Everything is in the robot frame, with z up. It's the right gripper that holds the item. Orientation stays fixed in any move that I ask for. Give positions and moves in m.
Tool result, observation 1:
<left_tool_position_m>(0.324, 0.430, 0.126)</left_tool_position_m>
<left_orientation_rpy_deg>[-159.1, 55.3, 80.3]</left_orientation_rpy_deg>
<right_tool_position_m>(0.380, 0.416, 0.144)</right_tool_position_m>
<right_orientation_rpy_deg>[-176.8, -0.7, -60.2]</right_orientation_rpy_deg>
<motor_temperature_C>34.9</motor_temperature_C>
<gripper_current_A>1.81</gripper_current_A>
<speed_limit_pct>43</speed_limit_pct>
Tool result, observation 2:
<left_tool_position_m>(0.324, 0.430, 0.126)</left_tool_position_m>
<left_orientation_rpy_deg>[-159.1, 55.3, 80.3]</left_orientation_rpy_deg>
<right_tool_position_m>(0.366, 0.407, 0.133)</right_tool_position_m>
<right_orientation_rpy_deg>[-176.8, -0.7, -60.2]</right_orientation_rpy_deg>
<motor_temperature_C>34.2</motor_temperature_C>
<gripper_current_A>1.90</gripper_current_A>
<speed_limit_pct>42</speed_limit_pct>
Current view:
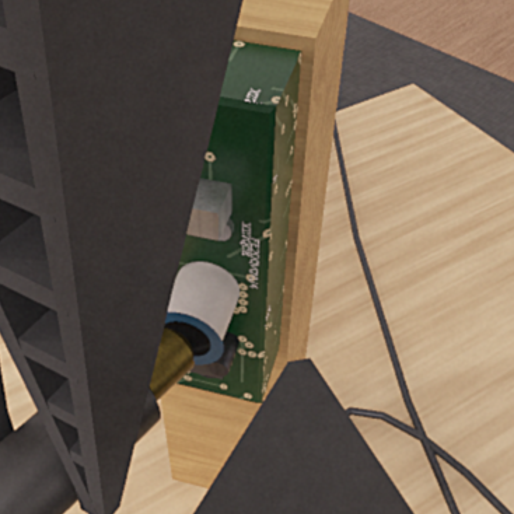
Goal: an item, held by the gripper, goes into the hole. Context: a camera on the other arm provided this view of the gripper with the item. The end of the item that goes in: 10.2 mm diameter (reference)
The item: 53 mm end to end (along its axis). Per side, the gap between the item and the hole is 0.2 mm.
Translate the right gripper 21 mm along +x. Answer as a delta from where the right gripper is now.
(0.021, 0.000, 0.000)
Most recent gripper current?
1.90 A
